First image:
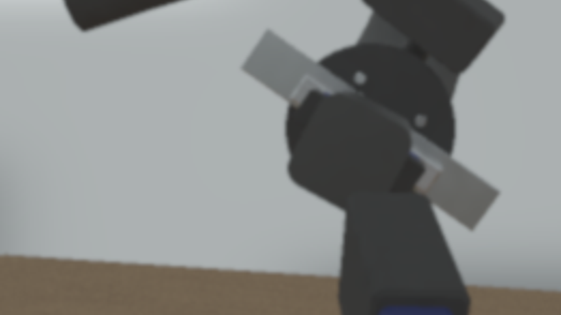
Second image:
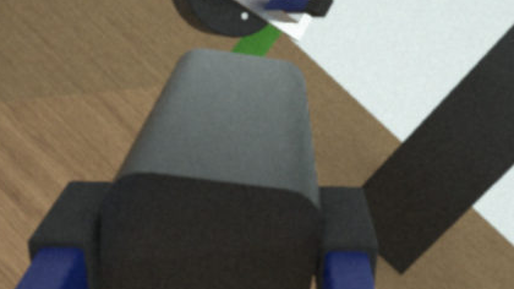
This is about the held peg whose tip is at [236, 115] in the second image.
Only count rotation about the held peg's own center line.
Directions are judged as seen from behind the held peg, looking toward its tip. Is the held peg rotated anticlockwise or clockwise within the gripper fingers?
Clockwise

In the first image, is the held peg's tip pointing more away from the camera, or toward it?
Toward
